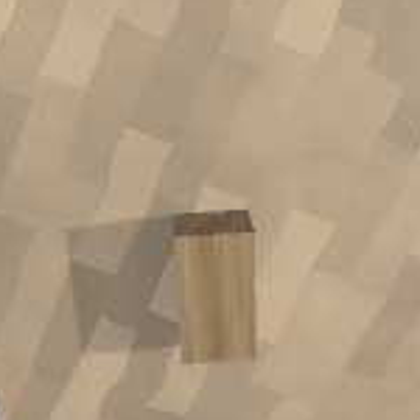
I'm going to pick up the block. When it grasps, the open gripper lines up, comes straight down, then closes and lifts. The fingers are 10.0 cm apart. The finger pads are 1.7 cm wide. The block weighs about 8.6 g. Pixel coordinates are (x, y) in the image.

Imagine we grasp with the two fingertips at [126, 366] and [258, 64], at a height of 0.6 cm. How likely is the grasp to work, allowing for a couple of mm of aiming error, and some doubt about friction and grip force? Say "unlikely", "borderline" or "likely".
unlikely
